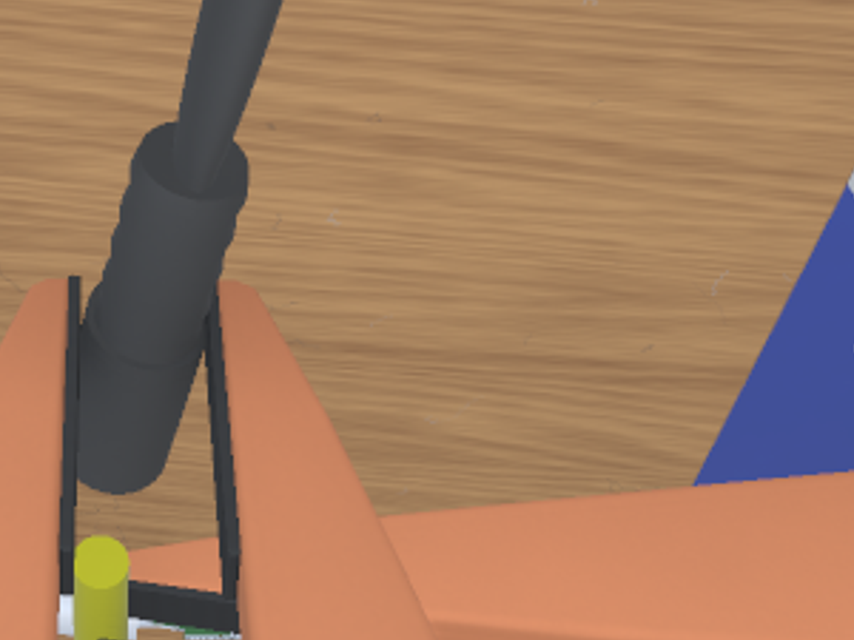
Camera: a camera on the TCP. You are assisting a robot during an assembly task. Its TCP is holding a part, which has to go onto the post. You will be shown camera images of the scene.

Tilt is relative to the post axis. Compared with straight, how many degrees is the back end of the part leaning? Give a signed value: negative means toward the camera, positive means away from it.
-2°

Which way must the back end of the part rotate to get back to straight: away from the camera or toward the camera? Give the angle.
Away from the camera, 2°

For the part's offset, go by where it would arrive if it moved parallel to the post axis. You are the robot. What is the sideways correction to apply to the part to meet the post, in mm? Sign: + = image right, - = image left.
-1.2 mm

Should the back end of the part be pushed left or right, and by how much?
Left, 10°

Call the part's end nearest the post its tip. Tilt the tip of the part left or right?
Right
